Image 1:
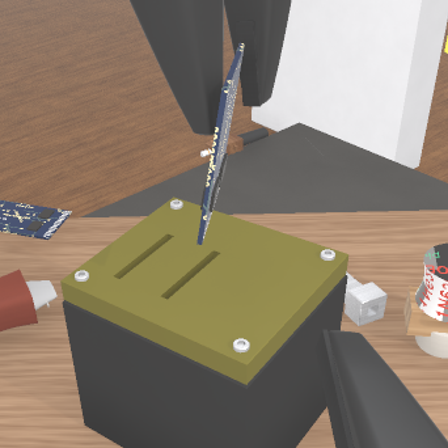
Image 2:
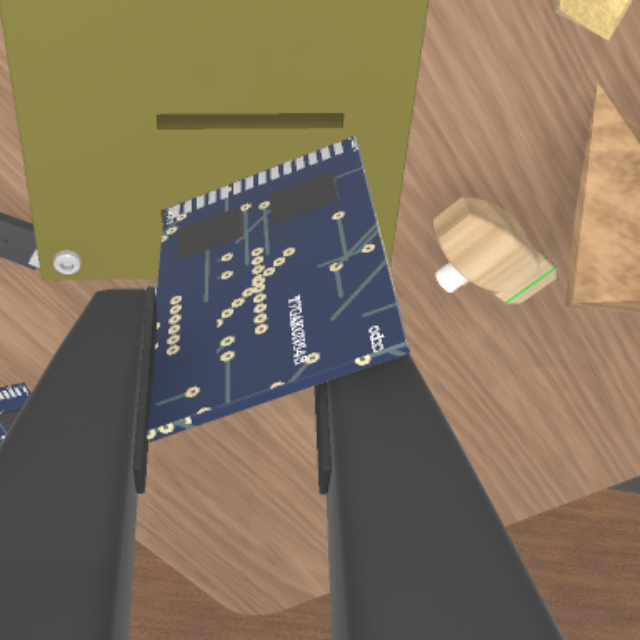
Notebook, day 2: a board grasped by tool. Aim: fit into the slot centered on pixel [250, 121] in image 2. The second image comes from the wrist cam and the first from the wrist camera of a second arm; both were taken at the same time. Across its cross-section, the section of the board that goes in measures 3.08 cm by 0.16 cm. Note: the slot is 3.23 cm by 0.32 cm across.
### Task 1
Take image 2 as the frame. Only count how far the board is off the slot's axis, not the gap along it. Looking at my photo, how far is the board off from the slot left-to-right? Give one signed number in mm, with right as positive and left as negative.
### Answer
+0.8 mm

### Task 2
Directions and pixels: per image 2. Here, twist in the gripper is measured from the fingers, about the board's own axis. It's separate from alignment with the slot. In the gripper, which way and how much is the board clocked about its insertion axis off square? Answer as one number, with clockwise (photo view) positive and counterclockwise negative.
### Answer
-24.1°

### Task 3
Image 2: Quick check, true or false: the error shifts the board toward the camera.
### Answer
True

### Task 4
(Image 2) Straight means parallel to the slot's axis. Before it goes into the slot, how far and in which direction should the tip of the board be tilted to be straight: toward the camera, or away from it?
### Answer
9.5° toward the camera

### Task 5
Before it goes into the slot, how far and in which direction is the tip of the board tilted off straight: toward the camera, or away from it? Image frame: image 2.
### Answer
9.5° away from the camera

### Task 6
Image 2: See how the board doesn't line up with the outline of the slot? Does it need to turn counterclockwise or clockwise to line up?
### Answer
clockwise

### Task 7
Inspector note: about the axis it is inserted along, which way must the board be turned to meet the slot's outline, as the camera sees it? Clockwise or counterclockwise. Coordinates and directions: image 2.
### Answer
clockwise

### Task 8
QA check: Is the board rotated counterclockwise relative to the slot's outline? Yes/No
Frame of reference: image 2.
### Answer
Yes
